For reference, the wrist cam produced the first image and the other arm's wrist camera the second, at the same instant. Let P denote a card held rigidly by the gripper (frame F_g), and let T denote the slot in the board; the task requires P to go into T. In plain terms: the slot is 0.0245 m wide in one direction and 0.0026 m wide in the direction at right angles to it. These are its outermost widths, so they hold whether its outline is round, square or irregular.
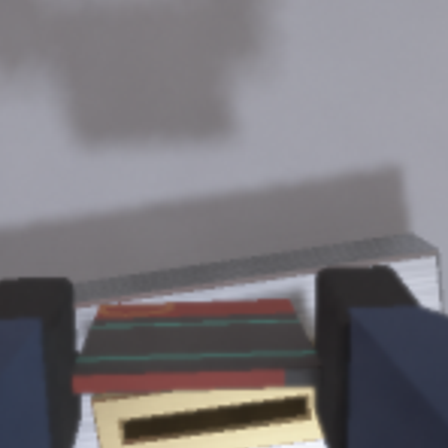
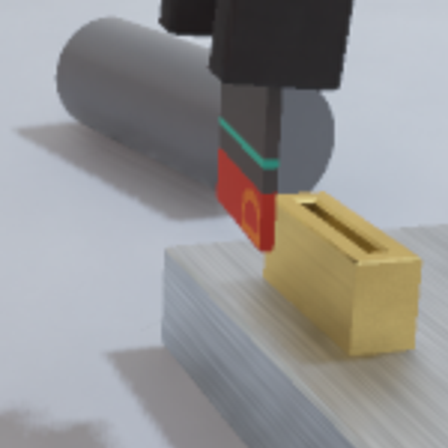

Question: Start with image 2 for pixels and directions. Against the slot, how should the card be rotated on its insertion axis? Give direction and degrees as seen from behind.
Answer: Anticlockwise 7°
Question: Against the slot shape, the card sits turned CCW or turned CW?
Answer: CW
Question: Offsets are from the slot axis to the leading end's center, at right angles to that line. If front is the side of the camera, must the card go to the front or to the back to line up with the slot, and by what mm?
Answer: To the back, 6.8 mm.
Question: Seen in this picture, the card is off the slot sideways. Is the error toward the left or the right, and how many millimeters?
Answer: Toward the left, 13.9 mm
